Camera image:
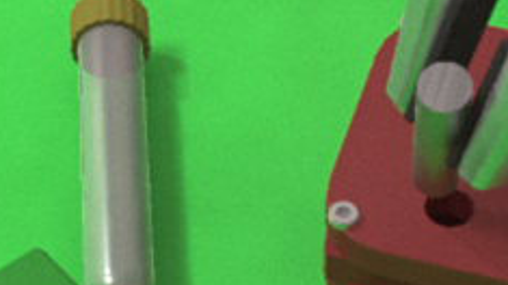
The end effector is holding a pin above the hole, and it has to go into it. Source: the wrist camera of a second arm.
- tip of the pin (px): (436, 174)
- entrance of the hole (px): (449, 207)
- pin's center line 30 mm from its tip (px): (443, 95)
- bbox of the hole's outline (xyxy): [424, 188, 474, 227]
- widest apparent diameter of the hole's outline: 51 px
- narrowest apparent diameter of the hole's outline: 39 px
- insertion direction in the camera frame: [0.01, 0.48, 0.88]
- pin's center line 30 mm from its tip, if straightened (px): (450, 57)
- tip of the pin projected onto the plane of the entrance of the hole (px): (431, 206)
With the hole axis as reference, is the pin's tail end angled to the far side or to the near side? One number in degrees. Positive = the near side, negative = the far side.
15
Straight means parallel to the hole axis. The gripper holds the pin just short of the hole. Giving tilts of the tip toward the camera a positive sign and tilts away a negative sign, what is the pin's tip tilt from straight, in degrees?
-15°
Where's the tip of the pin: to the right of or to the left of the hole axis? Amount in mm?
left, 3.4 mm
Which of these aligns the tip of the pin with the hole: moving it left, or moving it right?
right
